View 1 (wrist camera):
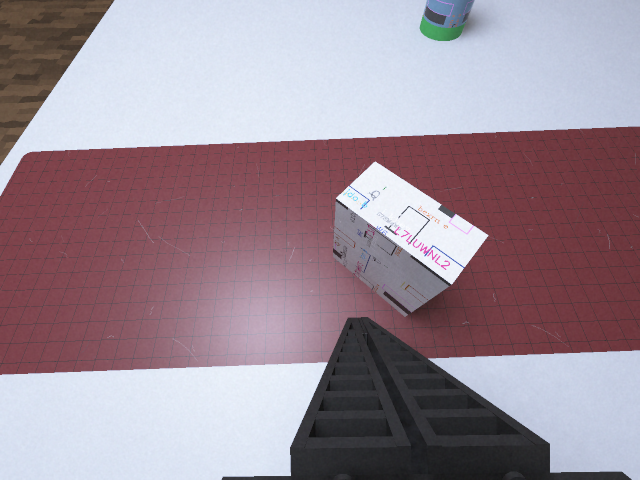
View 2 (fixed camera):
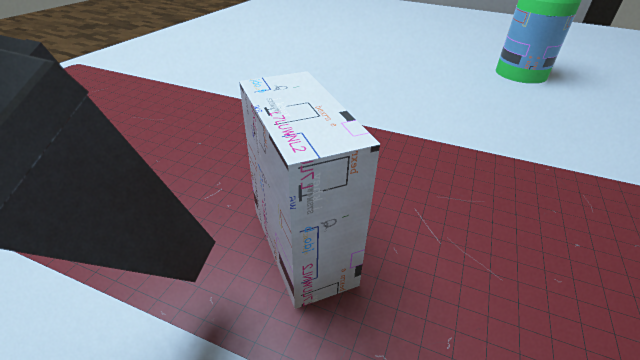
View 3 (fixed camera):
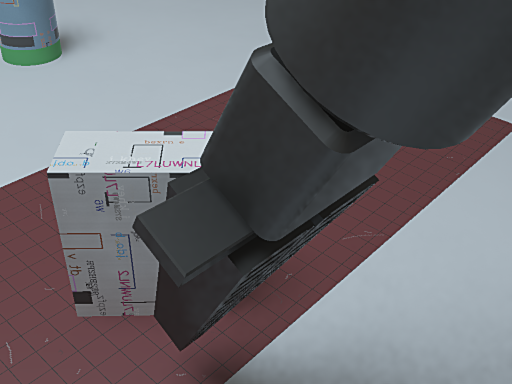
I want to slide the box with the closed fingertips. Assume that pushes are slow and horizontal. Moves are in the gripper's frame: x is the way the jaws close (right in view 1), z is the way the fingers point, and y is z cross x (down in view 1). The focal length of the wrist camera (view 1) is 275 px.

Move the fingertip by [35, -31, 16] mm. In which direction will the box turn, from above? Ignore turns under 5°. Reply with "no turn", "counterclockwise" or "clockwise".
counterclockwise

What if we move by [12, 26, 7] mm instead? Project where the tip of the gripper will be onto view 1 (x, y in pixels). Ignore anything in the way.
[376, 367]

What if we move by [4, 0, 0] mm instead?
[364, 331]
